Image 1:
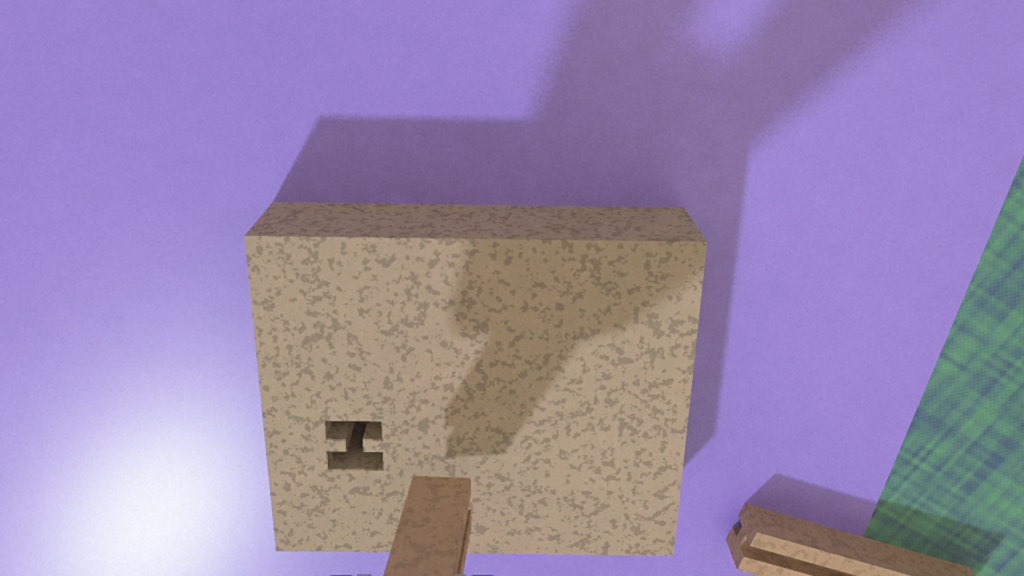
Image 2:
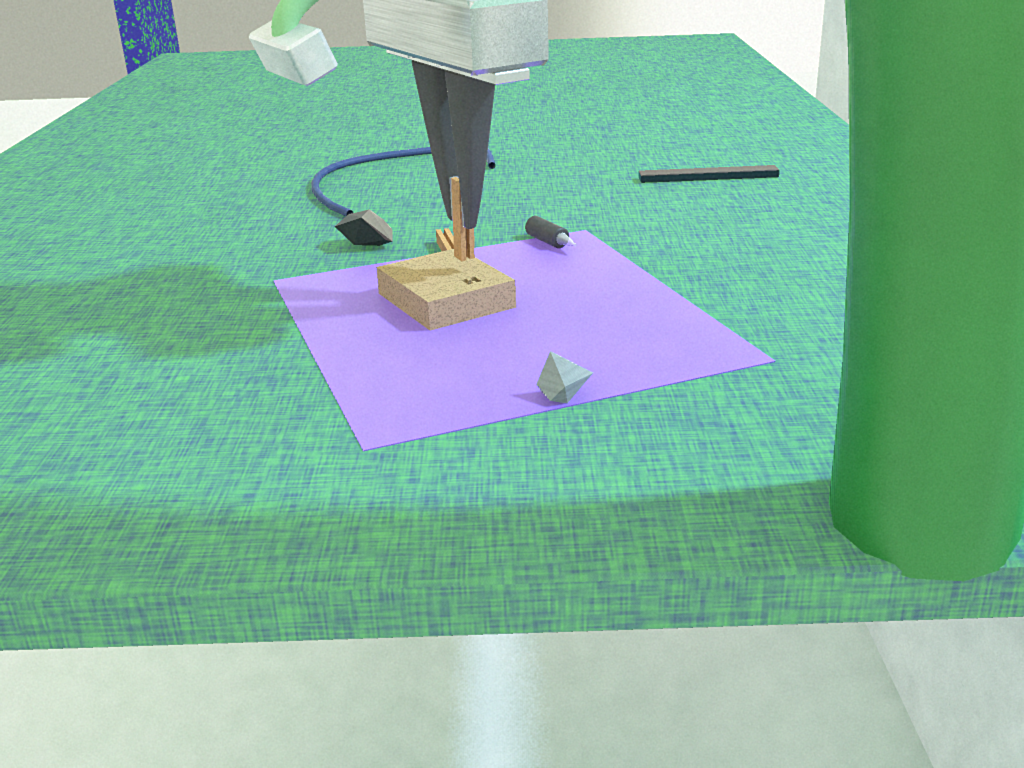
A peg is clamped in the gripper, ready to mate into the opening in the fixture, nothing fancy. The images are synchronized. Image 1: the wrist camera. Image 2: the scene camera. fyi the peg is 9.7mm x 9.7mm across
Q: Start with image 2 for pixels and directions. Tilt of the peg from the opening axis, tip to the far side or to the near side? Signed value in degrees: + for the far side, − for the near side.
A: +4
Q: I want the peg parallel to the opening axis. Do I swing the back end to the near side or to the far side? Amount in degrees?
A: 4° to the far side
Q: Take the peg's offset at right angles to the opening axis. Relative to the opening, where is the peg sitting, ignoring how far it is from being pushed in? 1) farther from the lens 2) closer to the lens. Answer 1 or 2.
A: 1
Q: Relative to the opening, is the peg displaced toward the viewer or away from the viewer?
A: Away from the viewer
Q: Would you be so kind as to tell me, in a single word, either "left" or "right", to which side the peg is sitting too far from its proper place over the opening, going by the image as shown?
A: left
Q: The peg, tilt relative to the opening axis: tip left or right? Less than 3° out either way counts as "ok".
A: ok
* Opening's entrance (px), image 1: (354, 445)
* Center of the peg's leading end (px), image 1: (442, 501)
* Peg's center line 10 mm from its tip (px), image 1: (433, 538)
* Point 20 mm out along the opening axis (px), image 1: (334, 515)
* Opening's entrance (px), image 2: (471, 280)
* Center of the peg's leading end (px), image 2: (464, 257)
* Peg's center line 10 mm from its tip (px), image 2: (464, 242)
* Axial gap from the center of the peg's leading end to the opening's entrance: 10 mm
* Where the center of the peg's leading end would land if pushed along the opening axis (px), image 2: (465, 271)
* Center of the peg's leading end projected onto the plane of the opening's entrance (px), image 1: (445, 469)
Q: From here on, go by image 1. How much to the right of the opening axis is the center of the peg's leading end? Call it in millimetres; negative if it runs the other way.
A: +17
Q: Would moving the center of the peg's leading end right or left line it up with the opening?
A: Left
